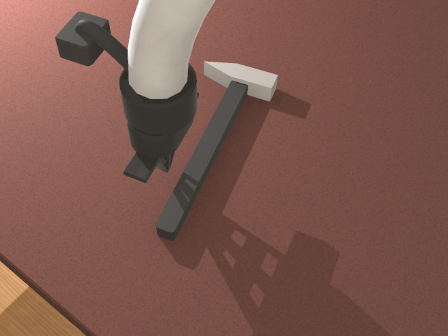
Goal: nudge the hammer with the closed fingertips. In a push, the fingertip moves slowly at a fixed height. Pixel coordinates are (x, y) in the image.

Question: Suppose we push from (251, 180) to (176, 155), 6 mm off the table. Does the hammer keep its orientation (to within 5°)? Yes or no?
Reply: No

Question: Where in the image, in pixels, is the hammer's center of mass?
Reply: (240, 89)
